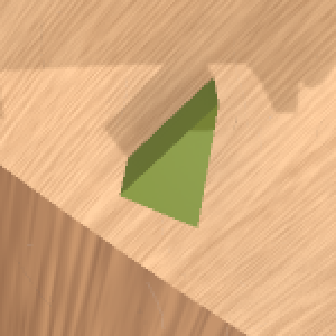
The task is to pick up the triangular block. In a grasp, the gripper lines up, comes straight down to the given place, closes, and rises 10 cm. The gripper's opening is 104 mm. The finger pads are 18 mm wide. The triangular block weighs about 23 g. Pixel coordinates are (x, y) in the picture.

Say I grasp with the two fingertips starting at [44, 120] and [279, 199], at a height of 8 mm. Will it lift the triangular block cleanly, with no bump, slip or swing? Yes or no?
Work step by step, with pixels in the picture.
Way in: clear.
The fingers overlap it by 25 mm from their tips.
Width at the pads: 31 mm
Once gripped, the pads press on it about 5° from head-on.
Weight: about 23 g
Center of mass: [178, 159], 8 mm horizontally from the middle of where it's gripped
The pads can hold that.
Answer: Yes
